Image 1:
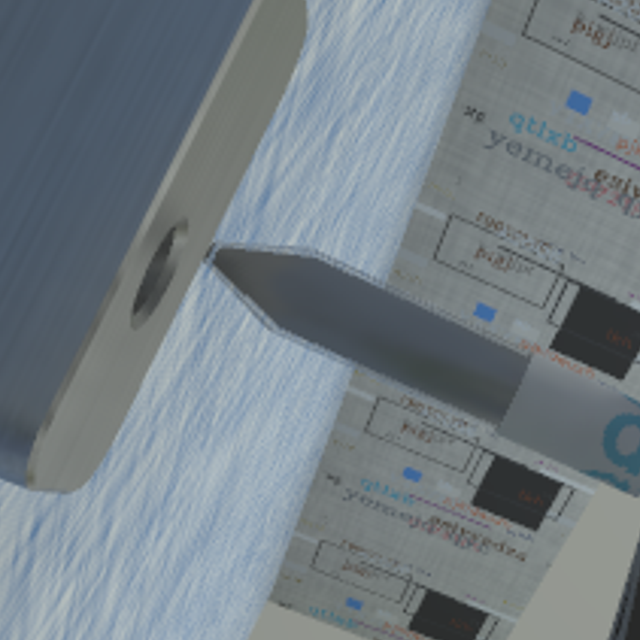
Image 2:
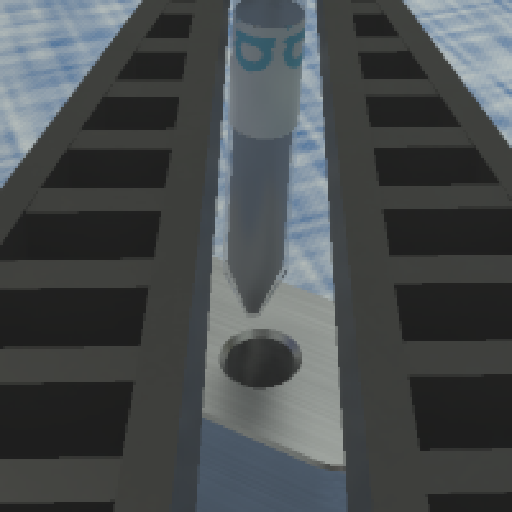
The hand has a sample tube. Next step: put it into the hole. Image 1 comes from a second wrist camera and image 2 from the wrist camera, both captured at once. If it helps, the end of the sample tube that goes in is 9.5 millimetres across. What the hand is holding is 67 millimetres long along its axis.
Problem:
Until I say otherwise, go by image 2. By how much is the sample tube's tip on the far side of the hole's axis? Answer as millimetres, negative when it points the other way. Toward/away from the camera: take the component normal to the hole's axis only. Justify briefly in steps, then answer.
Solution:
Image 2: leading end at [252, 313], hole at [260, 357]
Image 1: leading end at [209, 251], hole at [160, 273]
Let g be the gap along the axis, d the offset away from image 2's camera, and s the offset to the right in image 2
s ≈ -1.4 mm
In image 2 it looks 6.1 mm out along the axis: 0.74 g + 0.68 d = 6.1
In image 1 it looks 3.2 mm out along the axis: 0.98 g + 0.18 d + 0.08 s = 3.2
Solving: g = 2.2 mm, d = 6.6 mm
Answer: 6.6
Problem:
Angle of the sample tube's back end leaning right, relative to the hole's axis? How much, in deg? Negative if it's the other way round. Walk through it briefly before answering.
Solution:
Leading end at [252, 313]
50 mm back along its center line: [269, 9]
If it were straight, that would be at [259, 10]
The difference has a component of 10.3 px right
At about 7.6 px/mm, that's 10.3 / 7.6 = 1.4 mm
Its back end leans asin(1.4 / 50) = 2° that way, so its leading end points left
Answer: 2
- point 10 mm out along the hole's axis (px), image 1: [261, 317]
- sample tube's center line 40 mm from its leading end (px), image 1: [572, 419]
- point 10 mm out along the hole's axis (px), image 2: [262, 301]
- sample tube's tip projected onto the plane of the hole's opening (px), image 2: [251, 325]
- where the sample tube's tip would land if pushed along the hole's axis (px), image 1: [188, 242]
